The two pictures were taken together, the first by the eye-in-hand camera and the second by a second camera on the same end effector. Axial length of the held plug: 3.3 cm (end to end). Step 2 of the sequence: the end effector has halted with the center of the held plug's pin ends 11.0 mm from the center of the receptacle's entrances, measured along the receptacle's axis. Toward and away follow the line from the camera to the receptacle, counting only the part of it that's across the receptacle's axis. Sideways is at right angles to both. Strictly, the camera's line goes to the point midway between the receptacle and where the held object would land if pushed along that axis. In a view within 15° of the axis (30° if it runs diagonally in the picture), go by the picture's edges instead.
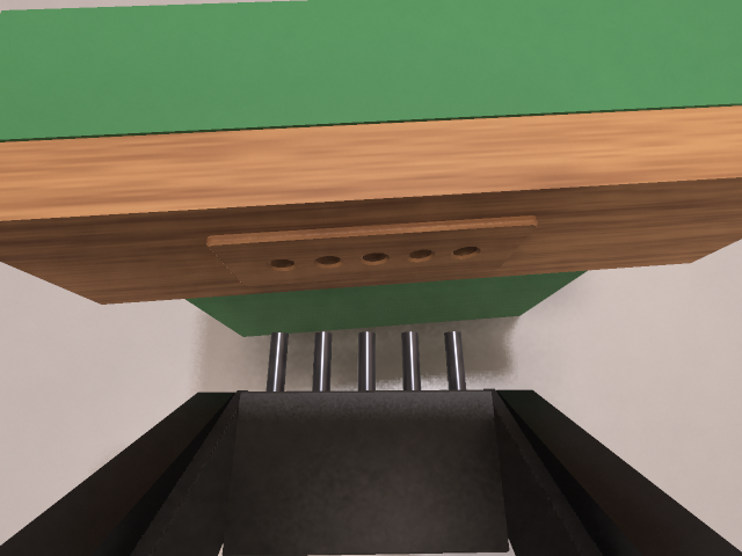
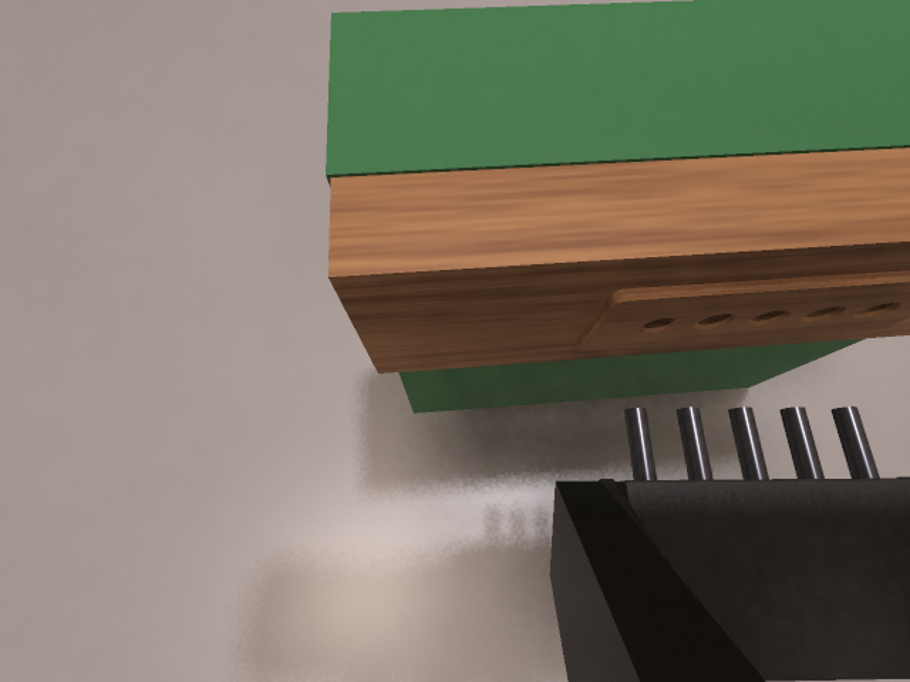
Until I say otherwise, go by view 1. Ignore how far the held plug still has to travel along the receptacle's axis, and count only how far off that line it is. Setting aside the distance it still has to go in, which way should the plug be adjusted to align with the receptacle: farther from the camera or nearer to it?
Nearer

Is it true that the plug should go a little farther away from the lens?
No

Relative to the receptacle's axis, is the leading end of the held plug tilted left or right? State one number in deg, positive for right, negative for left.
+4.2

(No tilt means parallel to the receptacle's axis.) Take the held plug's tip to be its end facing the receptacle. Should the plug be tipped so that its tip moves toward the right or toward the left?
Its tip should move toward the left.

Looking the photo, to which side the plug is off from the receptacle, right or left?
Left

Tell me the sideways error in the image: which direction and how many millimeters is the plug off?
Left, 2.5 mm
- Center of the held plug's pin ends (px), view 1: (366, 333)
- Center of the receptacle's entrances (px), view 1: (374, 259)
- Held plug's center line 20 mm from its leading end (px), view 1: (366, 452)
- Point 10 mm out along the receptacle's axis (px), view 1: (379, 314)
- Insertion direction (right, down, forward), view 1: [-0.08, -0.93, 0.36]
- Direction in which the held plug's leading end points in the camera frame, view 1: [-0.01, -0.94, 0.35]
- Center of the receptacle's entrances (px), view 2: (769, 317)
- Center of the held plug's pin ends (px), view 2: (740, 409)
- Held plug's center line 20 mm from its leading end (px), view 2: (773, 555)
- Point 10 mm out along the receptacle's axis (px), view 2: (794, 386)
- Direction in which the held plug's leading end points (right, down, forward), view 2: [-0.01, -0.94, 0.35]
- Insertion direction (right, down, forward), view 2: [-0.08, -0.93, 0.36]
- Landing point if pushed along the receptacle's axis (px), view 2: (718, 341)
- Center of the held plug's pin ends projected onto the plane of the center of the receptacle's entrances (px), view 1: (362, 278)

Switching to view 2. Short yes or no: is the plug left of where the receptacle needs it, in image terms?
Yes
